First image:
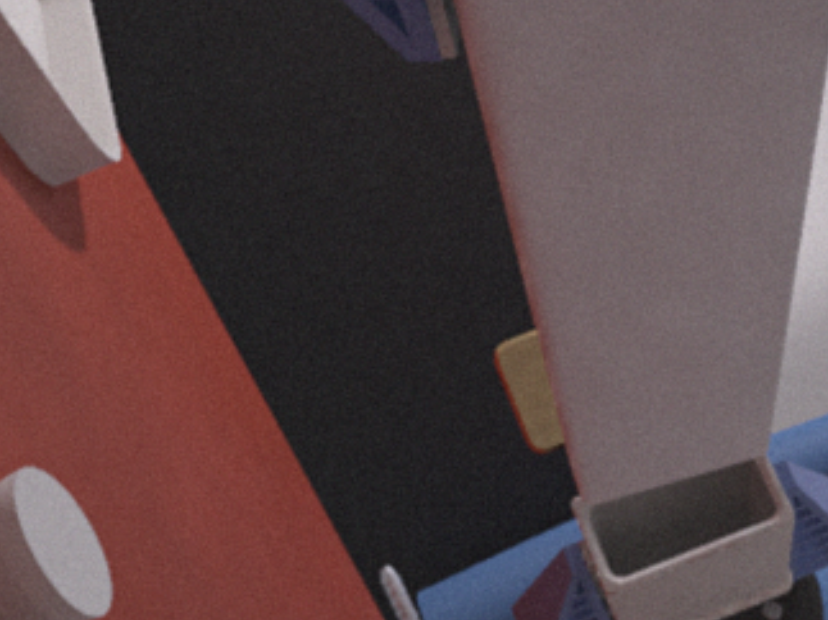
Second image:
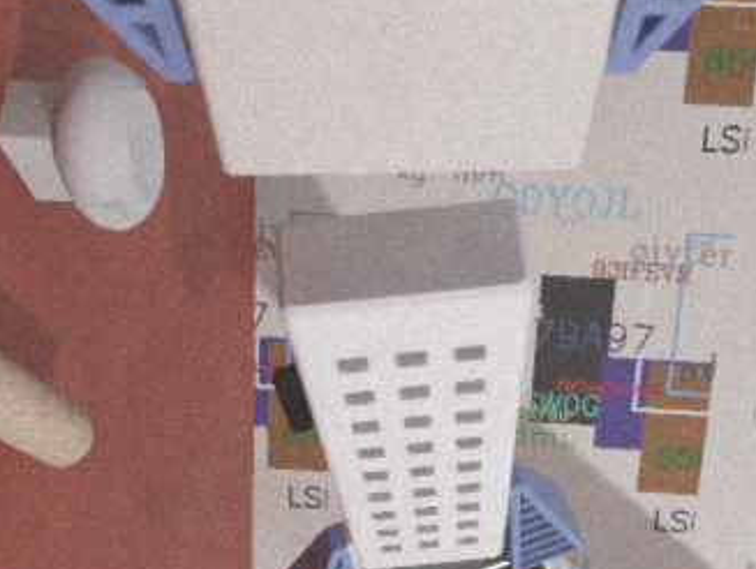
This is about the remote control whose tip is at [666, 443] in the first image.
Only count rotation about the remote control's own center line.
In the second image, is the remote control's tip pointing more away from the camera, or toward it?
Toward

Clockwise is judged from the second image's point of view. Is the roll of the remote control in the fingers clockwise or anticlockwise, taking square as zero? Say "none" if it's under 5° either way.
Clockwise
